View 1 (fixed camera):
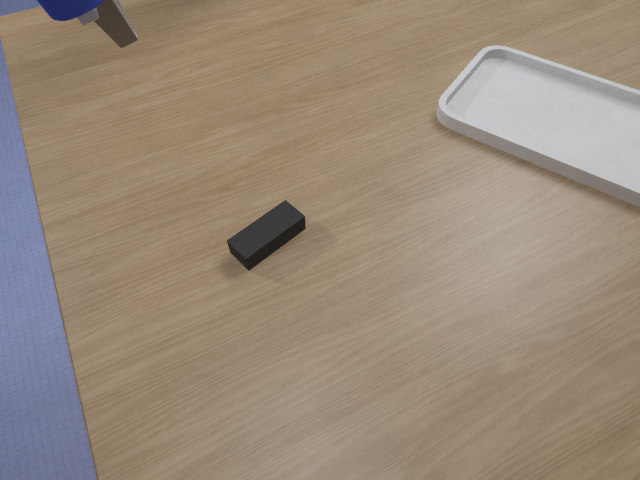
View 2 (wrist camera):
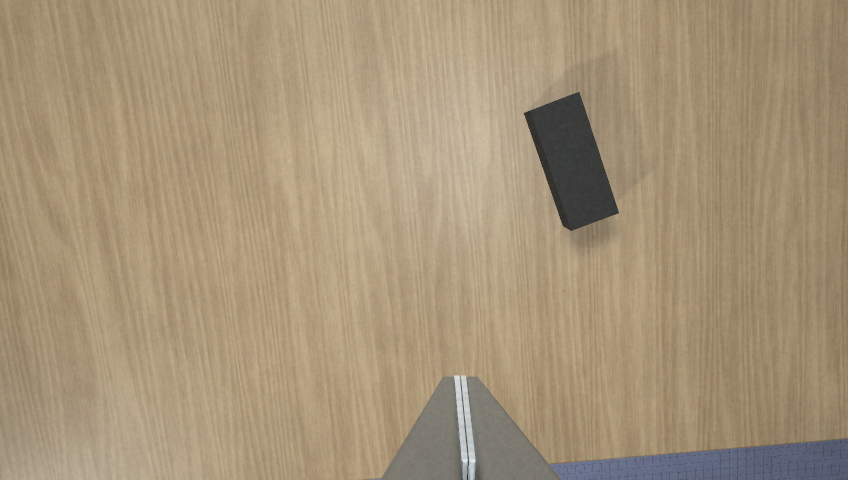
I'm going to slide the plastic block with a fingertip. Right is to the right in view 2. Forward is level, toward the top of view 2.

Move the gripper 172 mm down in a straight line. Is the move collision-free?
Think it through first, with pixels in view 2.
Path of the gripper's tip: (459, 394) to (438, 258)
Height above the table: 157 mm to -15 mm
After 156 mm, a finger hits the table at (441, 274).
Answer: No.
